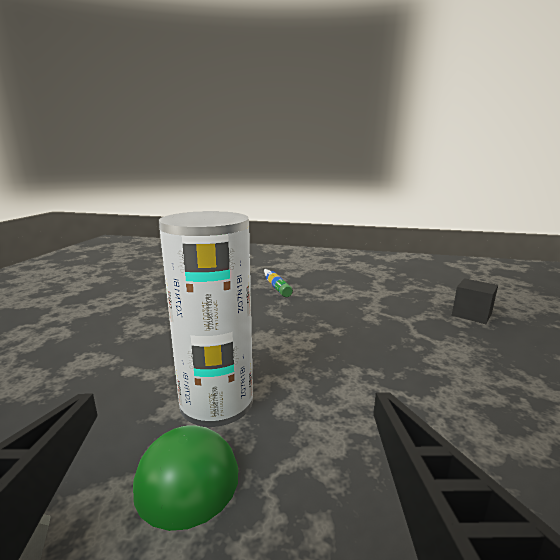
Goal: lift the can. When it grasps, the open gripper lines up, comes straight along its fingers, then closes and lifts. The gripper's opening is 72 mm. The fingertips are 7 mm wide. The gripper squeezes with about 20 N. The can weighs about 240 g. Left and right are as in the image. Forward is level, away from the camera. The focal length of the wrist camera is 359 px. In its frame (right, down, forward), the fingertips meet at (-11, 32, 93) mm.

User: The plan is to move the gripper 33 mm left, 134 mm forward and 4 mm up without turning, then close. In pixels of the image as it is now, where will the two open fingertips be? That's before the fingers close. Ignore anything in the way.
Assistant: (147, 250) and (266, 250)

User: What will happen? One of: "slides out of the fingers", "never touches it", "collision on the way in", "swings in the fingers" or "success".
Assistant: success

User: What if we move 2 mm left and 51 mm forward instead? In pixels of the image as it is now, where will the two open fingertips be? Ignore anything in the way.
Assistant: (153, 317) and (337, 317)

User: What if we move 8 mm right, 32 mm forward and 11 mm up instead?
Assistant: (160, 313) and (377, 313)

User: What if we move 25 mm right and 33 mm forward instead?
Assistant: (215, 340) and (423, 340)

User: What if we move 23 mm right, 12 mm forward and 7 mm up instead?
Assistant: (195, 355) and (448, 354)
